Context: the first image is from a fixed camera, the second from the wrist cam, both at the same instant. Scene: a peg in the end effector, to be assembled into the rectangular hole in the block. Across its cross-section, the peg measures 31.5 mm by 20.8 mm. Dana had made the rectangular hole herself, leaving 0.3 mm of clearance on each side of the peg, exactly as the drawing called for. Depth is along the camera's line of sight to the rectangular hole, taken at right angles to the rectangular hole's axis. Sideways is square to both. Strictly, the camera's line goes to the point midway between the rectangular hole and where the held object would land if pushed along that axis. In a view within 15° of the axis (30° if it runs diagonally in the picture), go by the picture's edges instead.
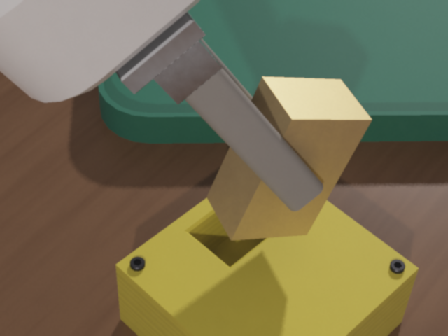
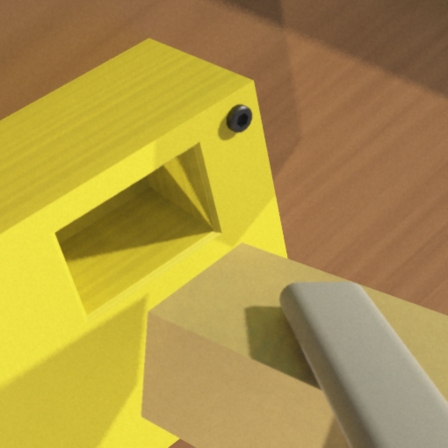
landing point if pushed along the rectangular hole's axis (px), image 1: (254, 244)
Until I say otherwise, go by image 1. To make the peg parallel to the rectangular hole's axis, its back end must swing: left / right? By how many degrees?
left, 17°
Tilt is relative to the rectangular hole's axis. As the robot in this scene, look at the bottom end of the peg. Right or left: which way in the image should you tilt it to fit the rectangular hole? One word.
right
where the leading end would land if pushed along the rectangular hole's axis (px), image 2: (142, 280)
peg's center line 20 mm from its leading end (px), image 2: (299, 371)
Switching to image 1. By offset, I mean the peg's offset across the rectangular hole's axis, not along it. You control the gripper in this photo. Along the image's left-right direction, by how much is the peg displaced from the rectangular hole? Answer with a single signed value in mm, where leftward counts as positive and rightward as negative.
-5.8 mm
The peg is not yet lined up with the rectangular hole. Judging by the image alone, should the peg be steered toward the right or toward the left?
Toward the left
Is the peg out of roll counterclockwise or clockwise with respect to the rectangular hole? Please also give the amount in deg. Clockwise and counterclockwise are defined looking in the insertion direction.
clockwise, 21°
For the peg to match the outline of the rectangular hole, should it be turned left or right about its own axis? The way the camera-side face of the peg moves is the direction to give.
right
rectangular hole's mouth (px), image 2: (142, 233)
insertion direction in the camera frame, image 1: [-0.03, 0.67, 0.75]
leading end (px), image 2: (194, 324)
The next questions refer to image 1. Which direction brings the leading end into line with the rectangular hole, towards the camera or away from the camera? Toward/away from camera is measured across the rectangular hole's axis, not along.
away
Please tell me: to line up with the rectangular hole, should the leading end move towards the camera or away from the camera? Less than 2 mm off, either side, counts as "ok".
away
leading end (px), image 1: (257, 216)
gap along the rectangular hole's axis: 16.3 mm
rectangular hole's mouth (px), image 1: (240, 223)
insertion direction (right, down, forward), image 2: [-0.48, -0.33, 0.81]
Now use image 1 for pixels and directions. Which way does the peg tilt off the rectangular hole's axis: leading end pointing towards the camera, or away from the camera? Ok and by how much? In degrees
towards, 11°
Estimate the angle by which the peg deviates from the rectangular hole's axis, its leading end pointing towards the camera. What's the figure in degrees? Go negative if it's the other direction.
11
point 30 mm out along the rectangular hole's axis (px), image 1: (244, 169)
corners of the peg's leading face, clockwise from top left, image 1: (206, 197), (280, 193), (306, 235), (231, 240)
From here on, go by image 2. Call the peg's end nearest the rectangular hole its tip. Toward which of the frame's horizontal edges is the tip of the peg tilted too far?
Toward the bottom edge
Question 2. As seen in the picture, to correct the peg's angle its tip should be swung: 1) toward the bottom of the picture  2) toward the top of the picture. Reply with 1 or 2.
2
